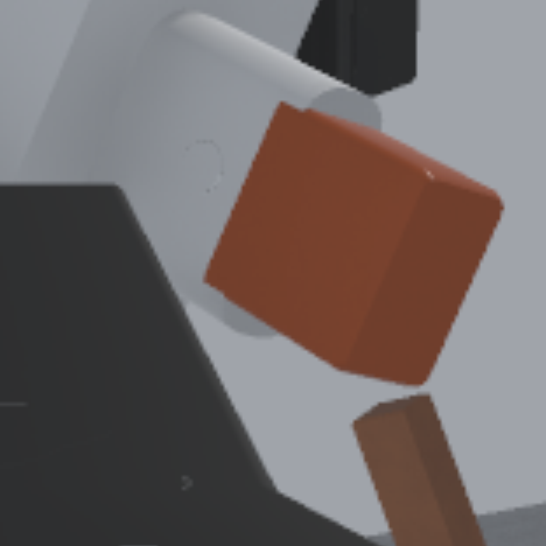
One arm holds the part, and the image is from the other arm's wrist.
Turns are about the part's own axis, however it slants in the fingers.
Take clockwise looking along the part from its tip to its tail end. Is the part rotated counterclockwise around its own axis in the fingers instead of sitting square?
no
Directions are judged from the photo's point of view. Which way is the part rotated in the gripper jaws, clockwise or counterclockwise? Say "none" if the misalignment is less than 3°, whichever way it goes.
clockwise
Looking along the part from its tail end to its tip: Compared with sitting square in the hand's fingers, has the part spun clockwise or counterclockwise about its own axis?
counterclockwise
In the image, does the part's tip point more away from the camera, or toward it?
toward
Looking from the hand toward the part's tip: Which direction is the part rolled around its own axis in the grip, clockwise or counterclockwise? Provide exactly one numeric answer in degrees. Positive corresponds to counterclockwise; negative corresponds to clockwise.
30.6
